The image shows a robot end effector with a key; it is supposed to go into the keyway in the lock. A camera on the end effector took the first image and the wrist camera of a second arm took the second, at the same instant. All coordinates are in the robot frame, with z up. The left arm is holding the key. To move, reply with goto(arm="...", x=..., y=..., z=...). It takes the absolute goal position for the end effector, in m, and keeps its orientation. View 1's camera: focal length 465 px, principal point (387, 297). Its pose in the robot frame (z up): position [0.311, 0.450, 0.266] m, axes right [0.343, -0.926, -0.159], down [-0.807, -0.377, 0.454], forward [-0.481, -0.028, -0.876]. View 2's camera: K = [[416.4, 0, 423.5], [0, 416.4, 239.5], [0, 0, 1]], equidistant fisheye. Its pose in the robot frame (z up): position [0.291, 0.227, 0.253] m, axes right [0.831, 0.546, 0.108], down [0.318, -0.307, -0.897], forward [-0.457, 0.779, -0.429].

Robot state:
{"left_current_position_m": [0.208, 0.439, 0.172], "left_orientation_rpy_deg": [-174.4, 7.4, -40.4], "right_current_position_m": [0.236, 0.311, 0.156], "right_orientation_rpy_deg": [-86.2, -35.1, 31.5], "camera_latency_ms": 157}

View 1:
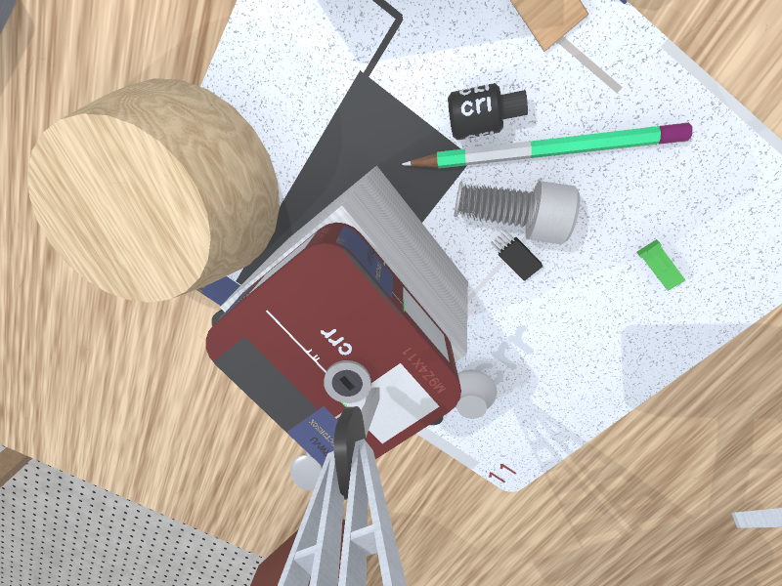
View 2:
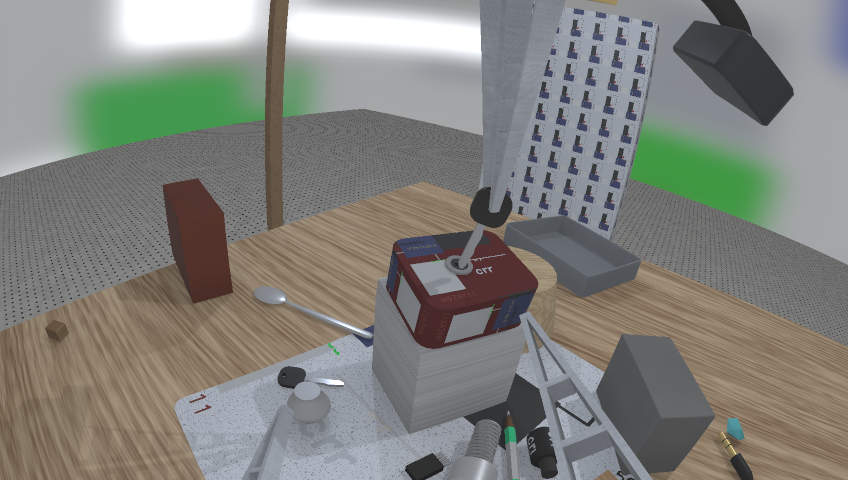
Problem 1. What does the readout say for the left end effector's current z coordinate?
0.172 m

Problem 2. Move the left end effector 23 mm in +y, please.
goto(arm="left", x=0.208, y=0.462, z=0.172)
